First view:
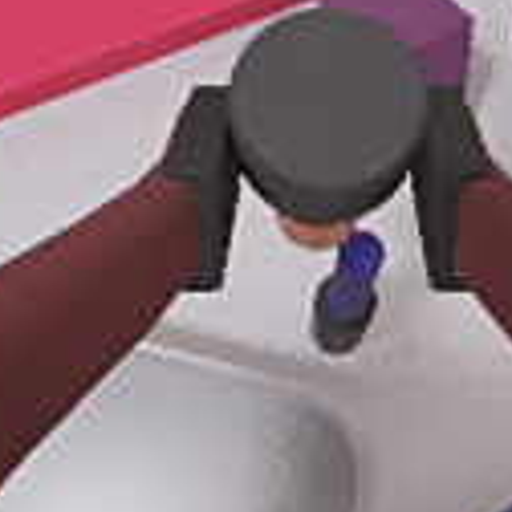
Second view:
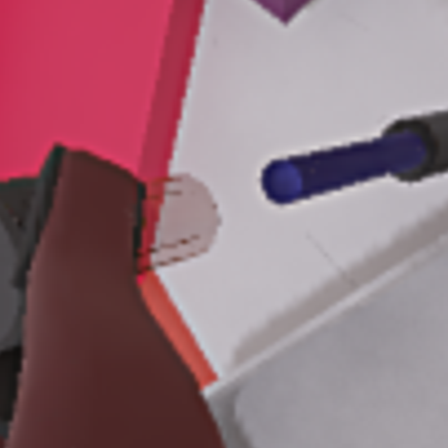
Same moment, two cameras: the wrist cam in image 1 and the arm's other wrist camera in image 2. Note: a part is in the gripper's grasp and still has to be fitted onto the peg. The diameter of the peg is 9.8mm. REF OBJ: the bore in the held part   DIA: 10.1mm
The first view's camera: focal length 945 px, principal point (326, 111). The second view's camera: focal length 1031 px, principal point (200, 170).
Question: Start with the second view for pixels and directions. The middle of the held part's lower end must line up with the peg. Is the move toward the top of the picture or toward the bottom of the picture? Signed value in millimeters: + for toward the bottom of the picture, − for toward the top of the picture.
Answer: -1.7
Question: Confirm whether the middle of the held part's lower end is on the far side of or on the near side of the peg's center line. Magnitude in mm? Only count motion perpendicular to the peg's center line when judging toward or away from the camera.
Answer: Far side, 10.2 mm
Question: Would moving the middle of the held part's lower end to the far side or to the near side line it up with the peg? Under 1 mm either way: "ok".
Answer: Near side
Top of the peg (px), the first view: (361, 253)
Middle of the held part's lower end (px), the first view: (317, 206)
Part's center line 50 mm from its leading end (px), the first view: (327, 113)
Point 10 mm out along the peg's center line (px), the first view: (365, 242)
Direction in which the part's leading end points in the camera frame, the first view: [-0.04, 0.34, 0.94]
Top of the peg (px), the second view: (280, 182)
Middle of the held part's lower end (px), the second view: (184, 215)
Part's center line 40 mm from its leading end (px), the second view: (42, 252)
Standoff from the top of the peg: 21.2 mm
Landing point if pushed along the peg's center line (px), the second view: (242, 200)
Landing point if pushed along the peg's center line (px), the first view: (314, 232)
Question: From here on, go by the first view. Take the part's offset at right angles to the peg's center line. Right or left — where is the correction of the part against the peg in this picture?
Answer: Right
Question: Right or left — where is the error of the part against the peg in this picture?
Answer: Left
